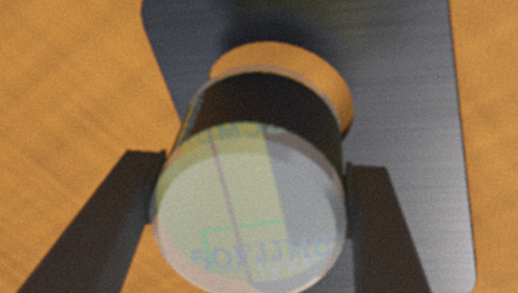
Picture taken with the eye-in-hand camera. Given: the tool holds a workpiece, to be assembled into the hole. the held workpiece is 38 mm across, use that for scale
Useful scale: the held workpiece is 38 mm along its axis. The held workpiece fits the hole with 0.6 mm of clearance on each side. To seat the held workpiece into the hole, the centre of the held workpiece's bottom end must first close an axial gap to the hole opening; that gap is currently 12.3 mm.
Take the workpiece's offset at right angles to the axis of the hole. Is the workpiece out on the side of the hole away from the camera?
No
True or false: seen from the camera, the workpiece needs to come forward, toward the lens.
False
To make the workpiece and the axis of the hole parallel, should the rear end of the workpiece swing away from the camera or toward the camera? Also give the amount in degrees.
Away, 14°
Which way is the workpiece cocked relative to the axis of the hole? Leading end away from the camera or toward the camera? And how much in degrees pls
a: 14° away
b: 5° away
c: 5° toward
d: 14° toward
a
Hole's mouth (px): (277, 105)
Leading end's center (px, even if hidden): (262, 132)
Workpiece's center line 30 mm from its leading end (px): (250, 205)
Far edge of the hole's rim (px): (260, 156)
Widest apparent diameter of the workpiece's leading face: 140 px
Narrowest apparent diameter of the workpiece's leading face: 122 px
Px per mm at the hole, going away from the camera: 2.9
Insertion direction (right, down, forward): [0.21, -0.58, 0.79]
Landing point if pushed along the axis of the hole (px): (273, 101)
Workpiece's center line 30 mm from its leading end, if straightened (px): (230, 227)
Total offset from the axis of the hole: 1.8 mm
